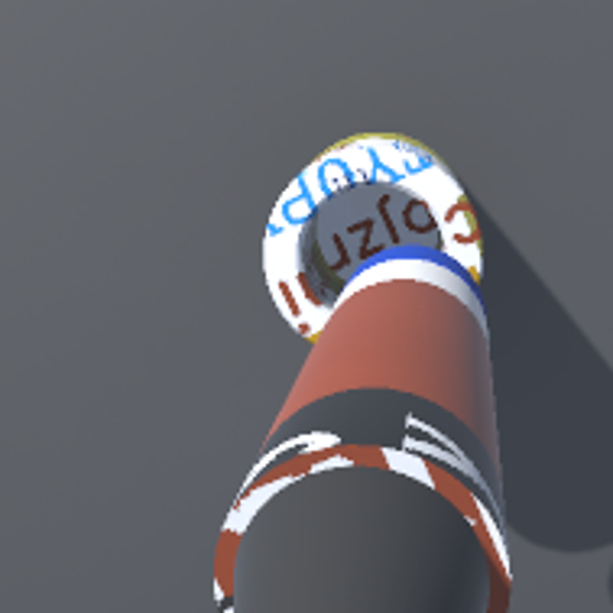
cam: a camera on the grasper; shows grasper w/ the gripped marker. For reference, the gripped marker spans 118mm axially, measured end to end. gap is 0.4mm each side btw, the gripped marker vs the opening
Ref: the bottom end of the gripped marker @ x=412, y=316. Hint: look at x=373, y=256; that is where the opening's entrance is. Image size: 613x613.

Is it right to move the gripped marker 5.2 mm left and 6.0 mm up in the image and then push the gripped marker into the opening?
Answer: No. Swing the gripped marker's back end 3 deg right, pivoting on its leading end. Then make that move, and guide it straight in.

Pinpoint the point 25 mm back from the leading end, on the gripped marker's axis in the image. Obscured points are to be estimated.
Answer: x=402, y=365

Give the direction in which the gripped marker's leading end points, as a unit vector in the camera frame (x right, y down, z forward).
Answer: [0.03, -0.40, 0.92]

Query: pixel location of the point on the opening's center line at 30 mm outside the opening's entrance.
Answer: x=367, y=298

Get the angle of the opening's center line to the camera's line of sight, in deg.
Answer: 9

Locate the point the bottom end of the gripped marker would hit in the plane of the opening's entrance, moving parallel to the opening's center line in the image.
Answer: x=411, y=298
